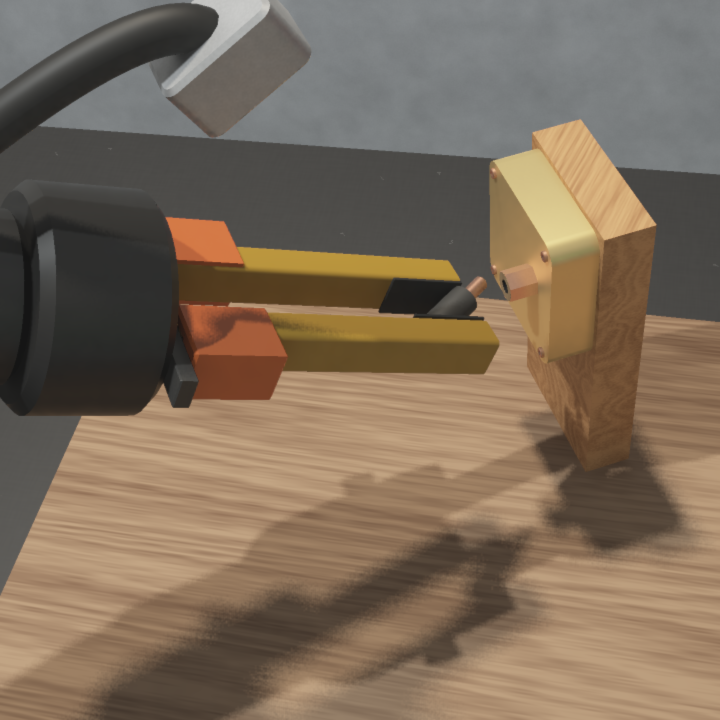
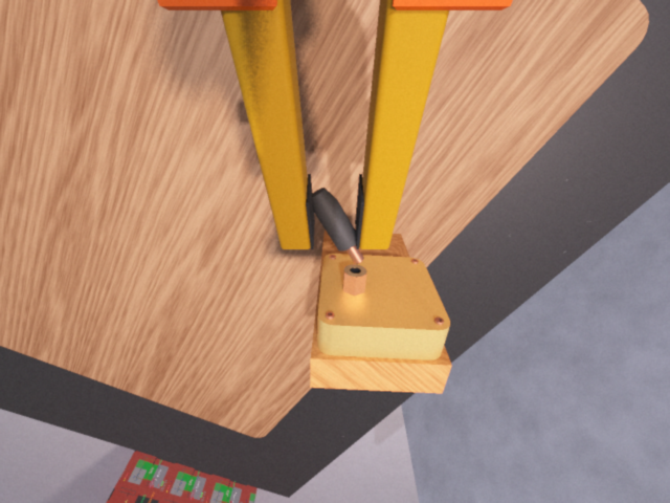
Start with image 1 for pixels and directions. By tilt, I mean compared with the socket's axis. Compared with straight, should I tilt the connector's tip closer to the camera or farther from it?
Closer to the camera.
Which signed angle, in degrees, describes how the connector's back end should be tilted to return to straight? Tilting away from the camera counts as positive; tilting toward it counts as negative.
+23°
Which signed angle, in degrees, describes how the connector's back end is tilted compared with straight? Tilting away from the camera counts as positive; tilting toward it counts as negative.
-23°
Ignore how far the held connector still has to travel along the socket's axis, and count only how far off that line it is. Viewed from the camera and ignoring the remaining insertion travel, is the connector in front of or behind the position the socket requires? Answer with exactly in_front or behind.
in_front
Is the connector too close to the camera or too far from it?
Too close
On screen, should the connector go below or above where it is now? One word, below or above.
below
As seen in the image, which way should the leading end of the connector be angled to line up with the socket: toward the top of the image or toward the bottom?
bottom
